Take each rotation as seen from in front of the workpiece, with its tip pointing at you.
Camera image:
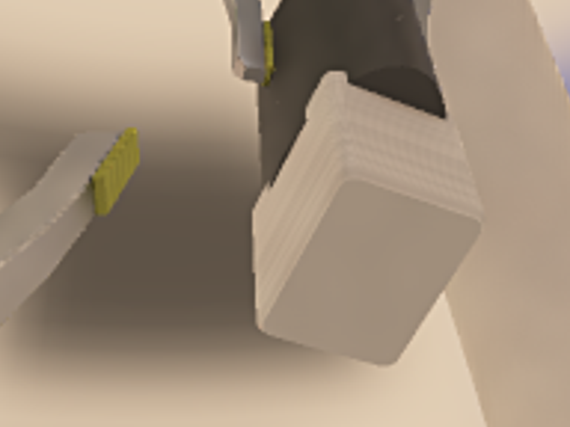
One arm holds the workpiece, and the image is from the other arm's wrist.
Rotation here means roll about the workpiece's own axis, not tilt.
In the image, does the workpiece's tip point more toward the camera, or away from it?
Toward

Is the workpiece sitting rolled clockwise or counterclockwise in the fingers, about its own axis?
Clockwise

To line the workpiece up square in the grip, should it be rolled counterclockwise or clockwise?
Counterclockwise
